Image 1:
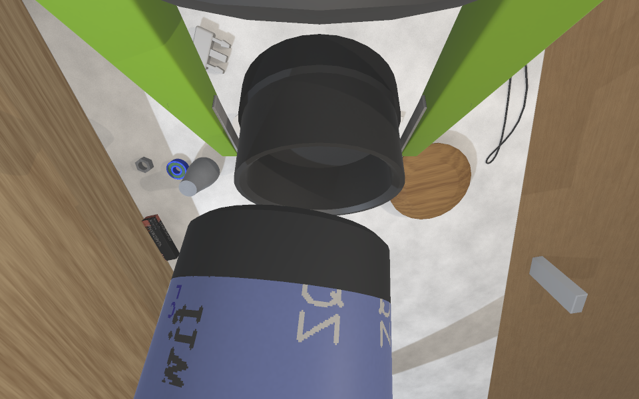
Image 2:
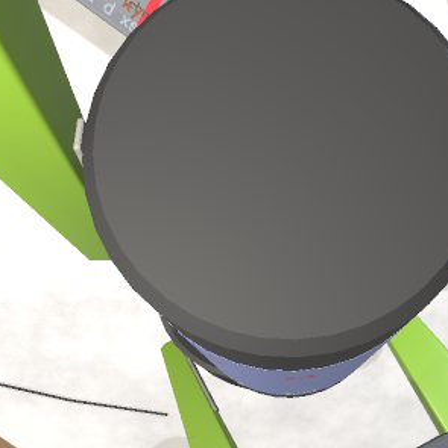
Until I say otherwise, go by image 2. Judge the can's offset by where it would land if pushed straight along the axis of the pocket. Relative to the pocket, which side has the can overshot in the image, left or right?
Right
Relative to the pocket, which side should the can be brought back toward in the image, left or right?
Left
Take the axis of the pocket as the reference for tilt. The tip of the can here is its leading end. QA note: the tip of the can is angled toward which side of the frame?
Left
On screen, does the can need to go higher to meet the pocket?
Yes
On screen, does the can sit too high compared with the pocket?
No
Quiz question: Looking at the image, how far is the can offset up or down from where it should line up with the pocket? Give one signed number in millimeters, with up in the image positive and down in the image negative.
-12.1 mm
